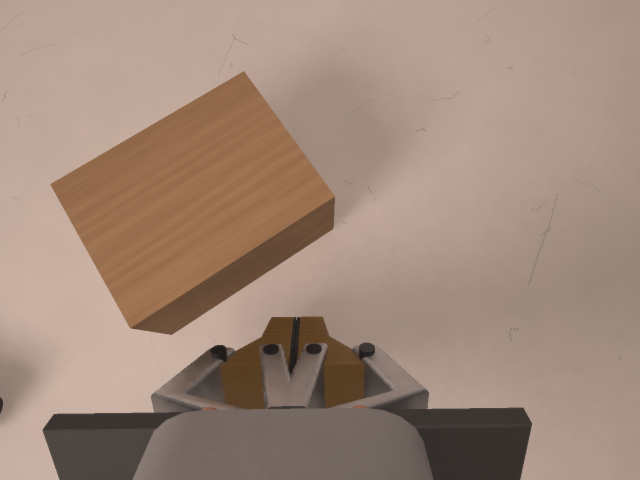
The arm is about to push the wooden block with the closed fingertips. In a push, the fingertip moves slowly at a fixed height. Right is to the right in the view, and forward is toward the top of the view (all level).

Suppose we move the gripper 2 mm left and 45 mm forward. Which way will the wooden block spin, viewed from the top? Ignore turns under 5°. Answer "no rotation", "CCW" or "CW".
CCW

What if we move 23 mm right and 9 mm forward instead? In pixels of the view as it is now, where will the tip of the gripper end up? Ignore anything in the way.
(367, 314)

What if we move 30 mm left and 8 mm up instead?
(202, 340)

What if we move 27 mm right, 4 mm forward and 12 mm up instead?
(383, 326)
